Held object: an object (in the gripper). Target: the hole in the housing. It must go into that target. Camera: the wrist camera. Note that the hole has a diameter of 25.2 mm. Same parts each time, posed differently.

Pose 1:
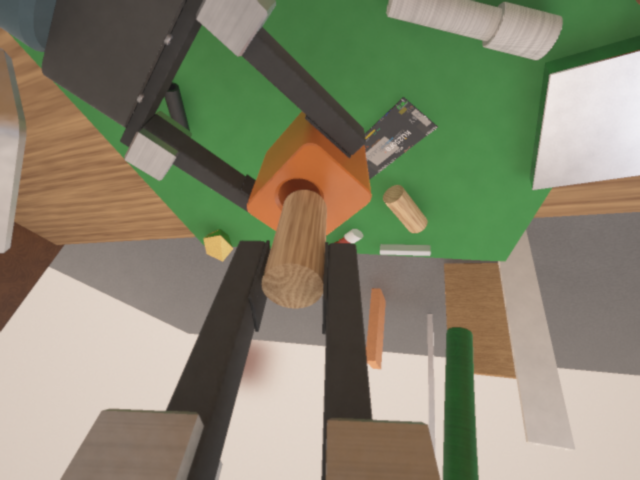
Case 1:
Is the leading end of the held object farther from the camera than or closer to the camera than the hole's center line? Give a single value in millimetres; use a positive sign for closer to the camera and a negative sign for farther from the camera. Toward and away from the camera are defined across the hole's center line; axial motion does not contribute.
1.3

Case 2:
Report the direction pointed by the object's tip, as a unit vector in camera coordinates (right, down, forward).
[0.04, -0.59, 0.81]

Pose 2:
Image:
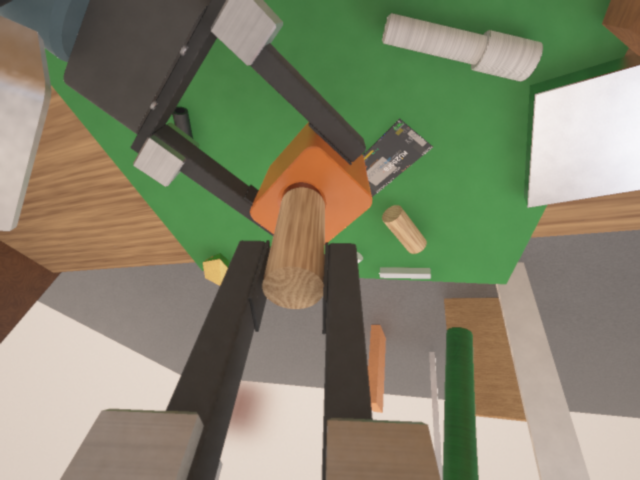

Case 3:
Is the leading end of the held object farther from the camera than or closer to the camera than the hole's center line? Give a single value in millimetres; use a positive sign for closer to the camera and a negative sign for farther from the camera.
5.1

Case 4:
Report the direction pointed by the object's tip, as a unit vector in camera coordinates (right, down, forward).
[0.01, -0.63, 0.78]

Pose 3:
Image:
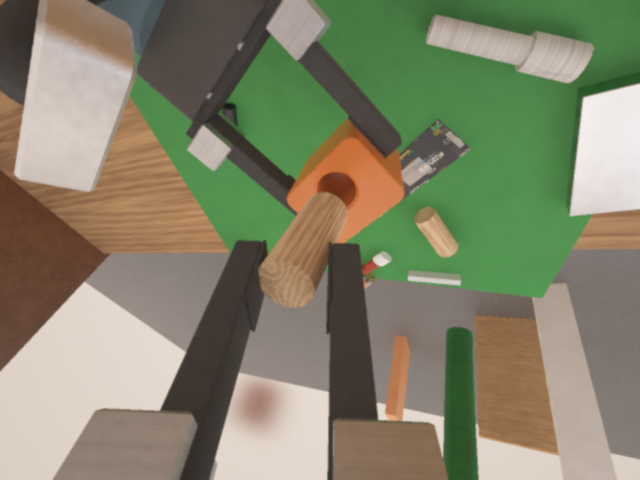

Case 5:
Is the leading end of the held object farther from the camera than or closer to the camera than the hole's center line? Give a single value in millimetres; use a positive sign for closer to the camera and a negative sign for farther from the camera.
0.4

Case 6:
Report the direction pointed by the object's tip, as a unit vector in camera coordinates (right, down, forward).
[0.28, -0.55, 0.79]
